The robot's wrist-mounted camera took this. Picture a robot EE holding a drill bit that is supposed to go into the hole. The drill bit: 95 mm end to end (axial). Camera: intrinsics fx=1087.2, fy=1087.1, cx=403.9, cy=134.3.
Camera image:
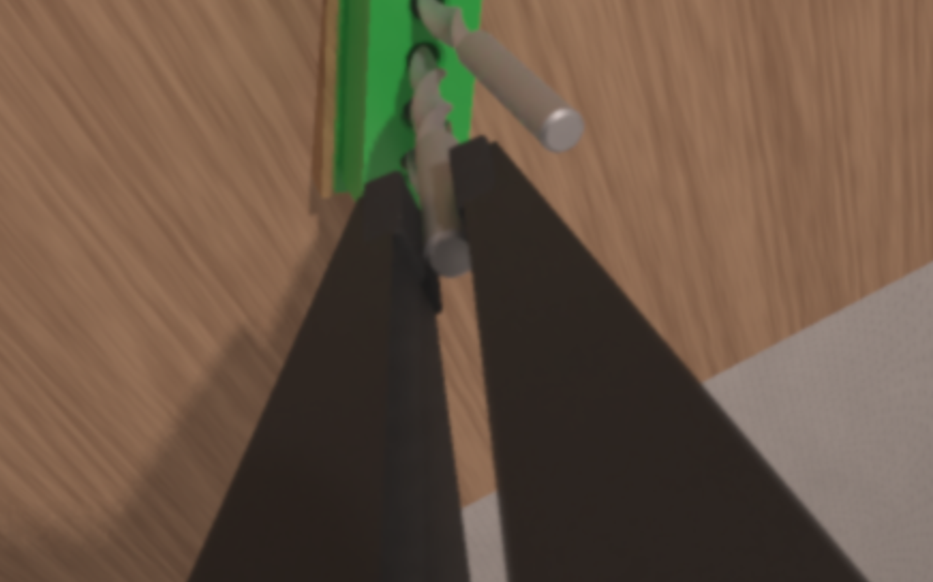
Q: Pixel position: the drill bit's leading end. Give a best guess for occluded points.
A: [426, 62]

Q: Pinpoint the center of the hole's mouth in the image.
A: [424, 60]

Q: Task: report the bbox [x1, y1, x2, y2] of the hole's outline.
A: [407, 43, 442, 77]

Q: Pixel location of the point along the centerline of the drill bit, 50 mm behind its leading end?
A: [437, 144]

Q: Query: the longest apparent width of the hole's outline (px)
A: 37 px

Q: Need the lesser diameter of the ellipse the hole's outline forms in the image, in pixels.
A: 32 px

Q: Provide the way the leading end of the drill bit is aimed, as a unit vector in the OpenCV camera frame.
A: [-0.02, -0.39, 0.92]

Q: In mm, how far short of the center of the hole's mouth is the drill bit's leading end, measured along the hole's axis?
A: 1.0 mm

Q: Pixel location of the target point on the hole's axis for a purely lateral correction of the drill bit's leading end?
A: [426, 62]

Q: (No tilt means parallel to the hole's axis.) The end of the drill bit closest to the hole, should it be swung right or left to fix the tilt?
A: It should be swung left.

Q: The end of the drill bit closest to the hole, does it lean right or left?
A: It leans right.

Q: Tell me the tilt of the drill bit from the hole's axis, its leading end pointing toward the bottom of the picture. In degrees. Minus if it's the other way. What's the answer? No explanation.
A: 4

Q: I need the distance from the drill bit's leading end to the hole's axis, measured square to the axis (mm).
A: 0.1 mm
